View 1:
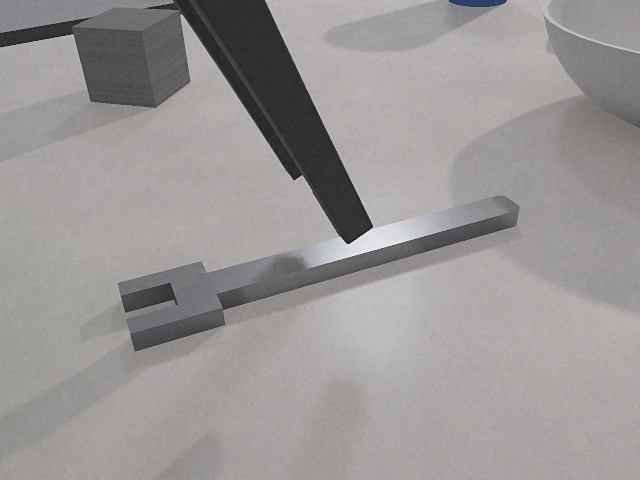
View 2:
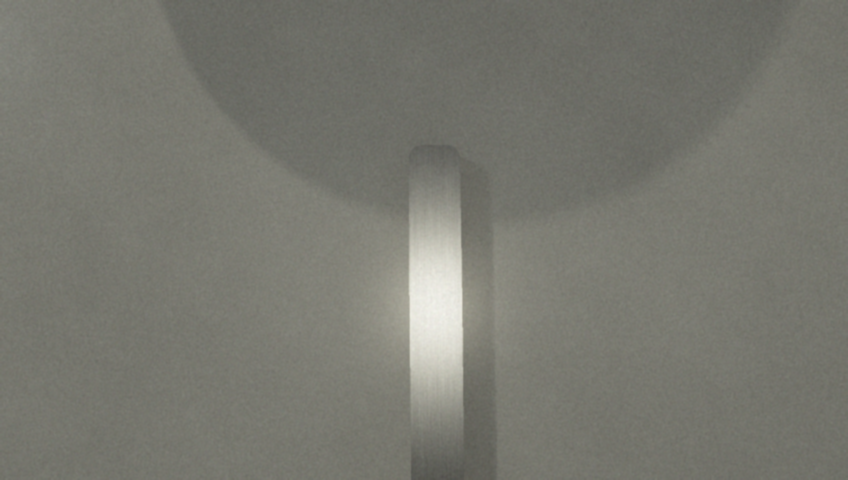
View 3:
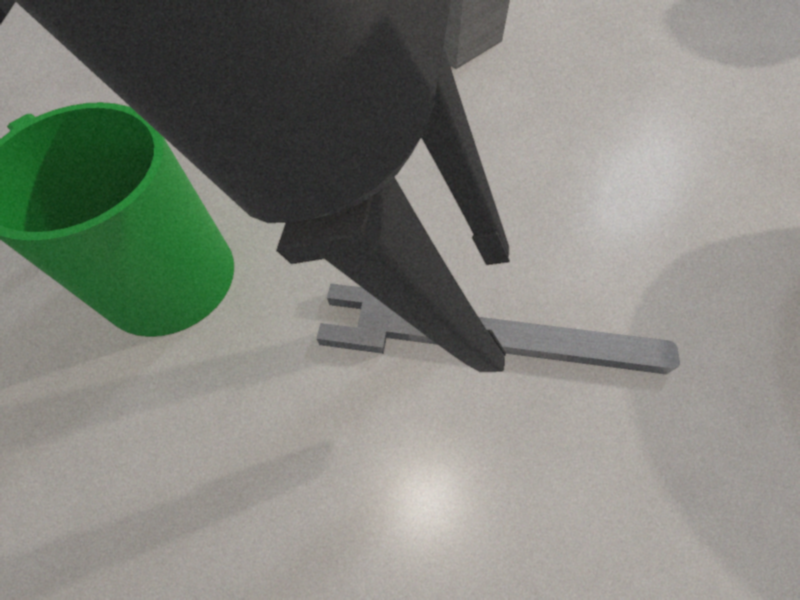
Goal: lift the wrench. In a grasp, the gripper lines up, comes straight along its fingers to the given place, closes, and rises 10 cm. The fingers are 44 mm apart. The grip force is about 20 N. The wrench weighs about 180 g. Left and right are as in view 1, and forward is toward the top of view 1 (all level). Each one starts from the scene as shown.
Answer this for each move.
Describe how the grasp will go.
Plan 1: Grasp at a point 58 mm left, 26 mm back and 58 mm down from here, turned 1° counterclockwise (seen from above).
A finger hits the table on the way in.
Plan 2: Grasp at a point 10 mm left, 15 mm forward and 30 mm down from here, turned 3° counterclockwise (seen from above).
A finger hits the wrench on the way in.
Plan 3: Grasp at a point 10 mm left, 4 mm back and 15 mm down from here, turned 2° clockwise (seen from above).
The fingers miss it, and close on air.
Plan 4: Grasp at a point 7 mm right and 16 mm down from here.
The fingers miss it, and close on air.
